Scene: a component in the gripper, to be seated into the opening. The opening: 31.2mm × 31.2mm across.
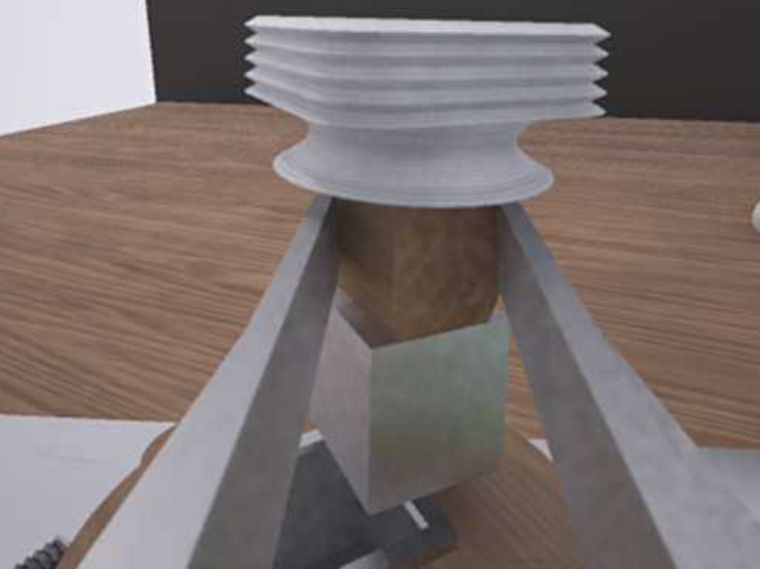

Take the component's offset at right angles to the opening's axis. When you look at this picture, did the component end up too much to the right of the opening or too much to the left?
right

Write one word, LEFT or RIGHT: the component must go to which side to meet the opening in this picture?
LEFT

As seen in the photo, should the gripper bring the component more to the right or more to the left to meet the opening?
It should bring it more to the left.

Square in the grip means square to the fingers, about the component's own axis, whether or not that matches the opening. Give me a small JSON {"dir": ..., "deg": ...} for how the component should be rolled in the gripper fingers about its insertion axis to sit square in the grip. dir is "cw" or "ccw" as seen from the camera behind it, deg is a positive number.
{"dir": "cw", "deg": 29}

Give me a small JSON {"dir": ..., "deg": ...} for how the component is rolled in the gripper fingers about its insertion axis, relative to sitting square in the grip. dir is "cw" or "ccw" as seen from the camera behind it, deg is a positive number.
{"dir": "ccw", "deg": 29}

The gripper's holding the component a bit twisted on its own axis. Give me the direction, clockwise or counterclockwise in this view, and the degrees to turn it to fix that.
Clockwise, 29°

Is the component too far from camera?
Yes

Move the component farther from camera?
No

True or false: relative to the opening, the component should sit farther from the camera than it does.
False

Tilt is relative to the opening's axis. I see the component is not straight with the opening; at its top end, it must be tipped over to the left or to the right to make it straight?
It must be tipped to the left.
